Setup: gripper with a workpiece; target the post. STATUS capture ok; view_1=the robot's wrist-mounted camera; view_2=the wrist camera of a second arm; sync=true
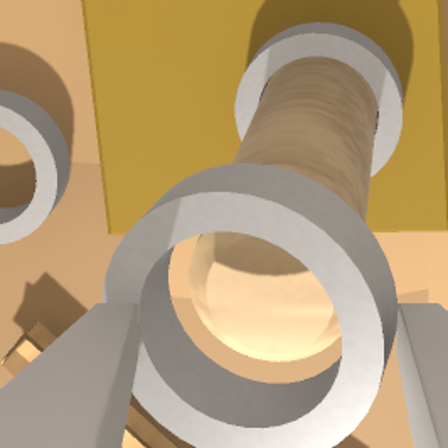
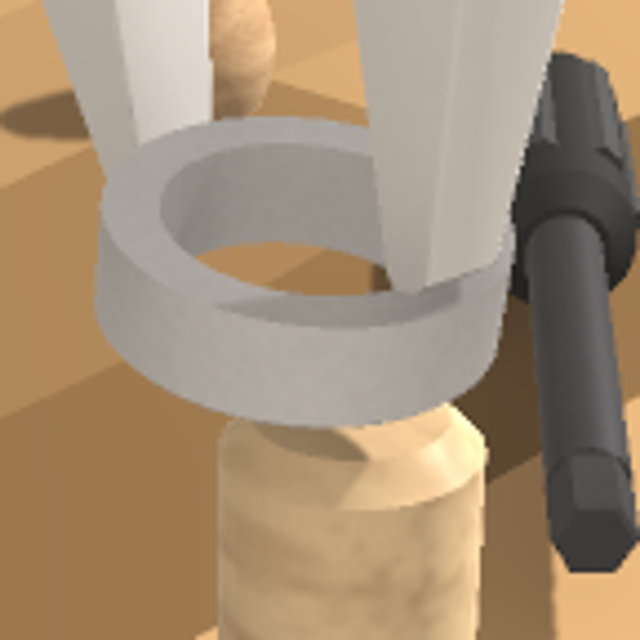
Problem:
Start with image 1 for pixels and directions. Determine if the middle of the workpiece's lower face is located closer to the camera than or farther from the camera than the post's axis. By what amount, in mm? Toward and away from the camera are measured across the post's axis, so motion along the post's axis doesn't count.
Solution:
Closer, 4.0 mm
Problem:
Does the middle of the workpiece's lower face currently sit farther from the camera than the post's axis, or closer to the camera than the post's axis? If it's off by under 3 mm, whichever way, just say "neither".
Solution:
Closer
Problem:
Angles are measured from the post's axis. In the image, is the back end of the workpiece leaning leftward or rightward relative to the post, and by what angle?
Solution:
Leftward, 9°
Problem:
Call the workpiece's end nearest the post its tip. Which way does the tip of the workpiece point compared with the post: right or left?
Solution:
Right
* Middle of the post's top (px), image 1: (269, 295)
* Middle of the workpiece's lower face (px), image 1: (261, 292)
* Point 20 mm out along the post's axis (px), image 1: (231, 439)
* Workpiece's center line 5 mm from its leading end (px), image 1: (242, 324)
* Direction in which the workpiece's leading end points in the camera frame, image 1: [0.28, -0.21, 0.94]
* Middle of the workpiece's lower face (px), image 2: (296, 317)
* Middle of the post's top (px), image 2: (351, 415)
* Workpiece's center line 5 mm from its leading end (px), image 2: (306, 235)
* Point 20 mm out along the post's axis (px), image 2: (360, 65)
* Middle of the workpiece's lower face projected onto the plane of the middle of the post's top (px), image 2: (294, 434)
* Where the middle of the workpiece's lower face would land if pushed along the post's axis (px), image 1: (272, 253)
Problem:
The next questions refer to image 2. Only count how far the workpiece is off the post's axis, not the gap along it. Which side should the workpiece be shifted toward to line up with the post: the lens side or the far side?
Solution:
the far side
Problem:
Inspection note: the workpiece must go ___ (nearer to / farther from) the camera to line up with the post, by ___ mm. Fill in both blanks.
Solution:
Farther from, 2.5 mm
